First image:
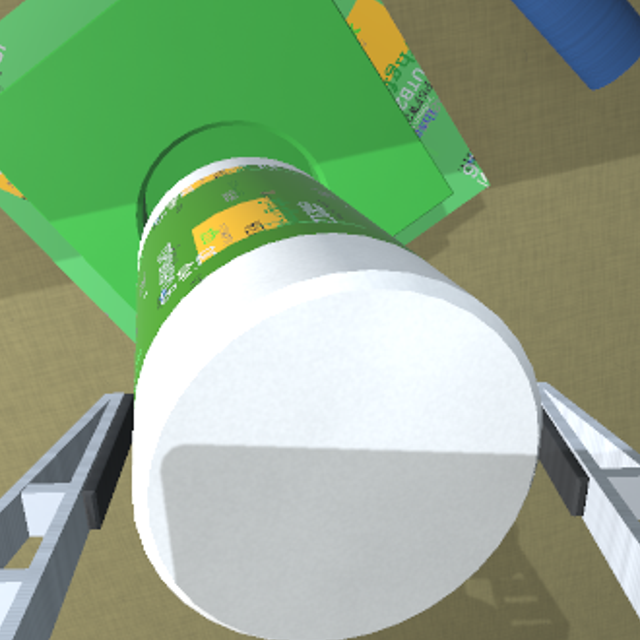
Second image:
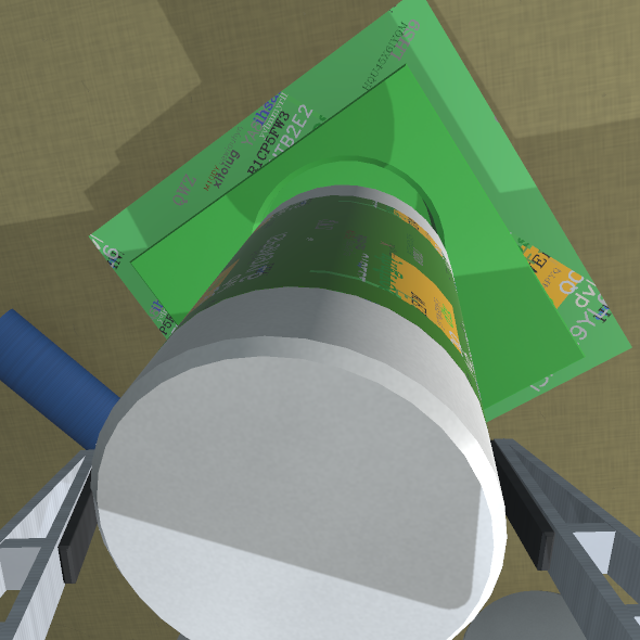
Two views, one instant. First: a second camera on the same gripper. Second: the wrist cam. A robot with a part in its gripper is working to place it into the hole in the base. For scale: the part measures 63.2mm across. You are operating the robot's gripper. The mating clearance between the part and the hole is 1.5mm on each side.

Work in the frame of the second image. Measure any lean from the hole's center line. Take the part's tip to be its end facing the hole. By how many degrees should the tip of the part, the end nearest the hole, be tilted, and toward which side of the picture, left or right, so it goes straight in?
4° to the left
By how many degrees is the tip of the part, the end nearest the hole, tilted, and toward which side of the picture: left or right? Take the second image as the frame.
4° to the right
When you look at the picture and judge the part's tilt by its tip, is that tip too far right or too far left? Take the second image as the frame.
The tip is too far right.
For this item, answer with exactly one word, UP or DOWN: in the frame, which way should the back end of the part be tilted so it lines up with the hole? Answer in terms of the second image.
UP
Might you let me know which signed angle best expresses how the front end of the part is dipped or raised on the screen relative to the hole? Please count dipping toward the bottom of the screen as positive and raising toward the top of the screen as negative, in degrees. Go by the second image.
-4°
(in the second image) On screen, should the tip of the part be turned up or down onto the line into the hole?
down
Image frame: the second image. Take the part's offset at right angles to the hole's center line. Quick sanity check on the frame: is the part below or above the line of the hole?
Below
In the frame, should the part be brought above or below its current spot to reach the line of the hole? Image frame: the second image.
Above
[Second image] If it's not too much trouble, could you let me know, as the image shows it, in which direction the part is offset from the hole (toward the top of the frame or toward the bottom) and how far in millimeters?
Toward the bottom of the frame, 0.7 mm
